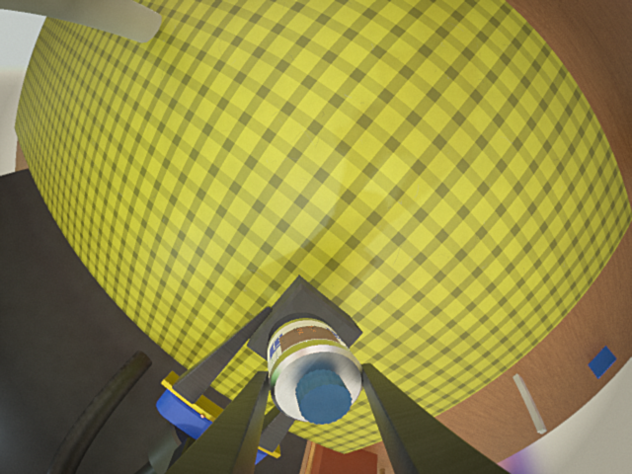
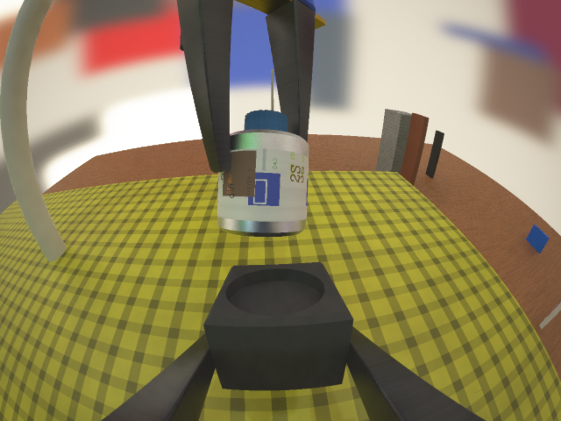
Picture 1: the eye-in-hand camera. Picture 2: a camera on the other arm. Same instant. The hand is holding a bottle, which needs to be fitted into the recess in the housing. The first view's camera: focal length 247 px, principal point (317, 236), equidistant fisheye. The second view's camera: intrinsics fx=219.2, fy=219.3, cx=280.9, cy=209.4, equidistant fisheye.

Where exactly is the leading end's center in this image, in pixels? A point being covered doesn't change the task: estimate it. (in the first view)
(303, 350)
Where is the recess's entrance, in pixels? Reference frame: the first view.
(301, 344)
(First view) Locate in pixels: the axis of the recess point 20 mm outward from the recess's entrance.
(303, 357)
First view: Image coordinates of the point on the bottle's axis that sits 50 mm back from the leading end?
(323, 399)
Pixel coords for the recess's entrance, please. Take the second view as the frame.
(275, 287)
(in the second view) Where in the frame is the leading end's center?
(261, 229)
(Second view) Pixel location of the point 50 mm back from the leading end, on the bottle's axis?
(265, 125)
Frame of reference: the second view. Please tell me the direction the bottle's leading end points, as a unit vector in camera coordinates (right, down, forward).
[-0.04, 1.00, 0.06]
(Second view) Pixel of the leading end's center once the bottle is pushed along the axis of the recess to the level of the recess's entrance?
(264, 282)
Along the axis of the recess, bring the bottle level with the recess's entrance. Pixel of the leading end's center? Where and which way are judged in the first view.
(301, 333)
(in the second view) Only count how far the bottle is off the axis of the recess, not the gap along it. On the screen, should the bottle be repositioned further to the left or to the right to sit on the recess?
It should be repositioned further to the right.
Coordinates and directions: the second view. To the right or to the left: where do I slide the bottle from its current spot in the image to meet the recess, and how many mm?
To the right, 4.9 mm
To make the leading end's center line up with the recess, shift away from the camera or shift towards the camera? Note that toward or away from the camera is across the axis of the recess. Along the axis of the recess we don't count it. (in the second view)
towards
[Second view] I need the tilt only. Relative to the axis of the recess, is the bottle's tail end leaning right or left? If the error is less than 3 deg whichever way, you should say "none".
right
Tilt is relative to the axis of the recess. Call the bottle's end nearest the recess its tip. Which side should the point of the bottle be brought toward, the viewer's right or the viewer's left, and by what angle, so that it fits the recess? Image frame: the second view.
The viewer's right, 5°
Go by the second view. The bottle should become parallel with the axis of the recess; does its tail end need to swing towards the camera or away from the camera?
towards
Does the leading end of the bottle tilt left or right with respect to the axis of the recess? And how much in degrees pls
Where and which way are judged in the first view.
left, 6 deg
